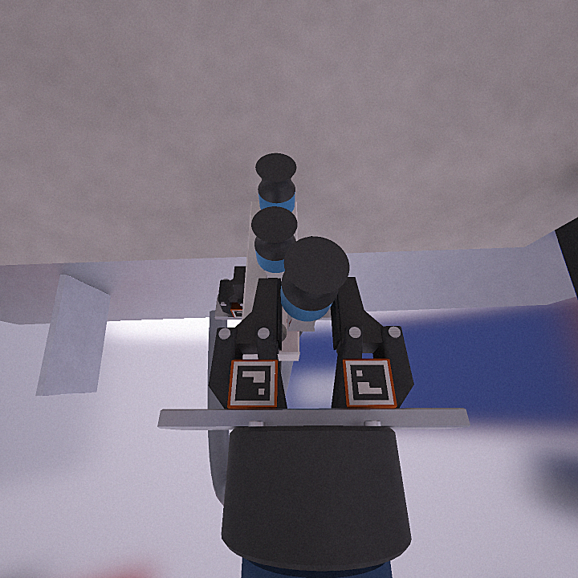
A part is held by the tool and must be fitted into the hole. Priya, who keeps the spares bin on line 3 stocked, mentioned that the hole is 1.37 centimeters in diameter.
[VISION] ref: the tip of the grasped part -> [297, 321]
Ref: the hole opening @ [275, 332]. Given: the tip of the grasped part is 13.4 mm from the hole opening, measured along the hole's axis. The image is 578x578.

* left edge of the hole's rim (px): [264, 332]
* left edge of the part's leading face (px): [288, 321]
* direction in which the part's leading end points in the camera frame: [-0.08, 0.40, 0.91]
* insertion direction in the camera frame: [-0.02, 0.43, 0.90]
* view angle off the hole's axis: 19°
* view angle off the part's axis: 20°
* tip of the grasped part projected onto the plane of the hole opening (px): [296, 329]
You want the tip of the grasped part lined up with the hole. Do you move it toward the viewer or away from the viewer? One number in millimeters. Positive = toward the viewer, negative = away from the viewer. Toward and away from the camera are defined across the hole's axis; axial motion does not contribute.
2.1
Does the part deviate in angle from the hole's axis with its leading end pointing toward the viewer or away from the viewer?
away
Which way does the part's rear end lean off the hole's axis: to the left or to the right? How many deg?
right, 4°
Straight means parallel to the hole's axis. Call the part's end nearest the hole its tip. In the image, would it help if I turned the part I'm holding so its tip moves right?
Yes
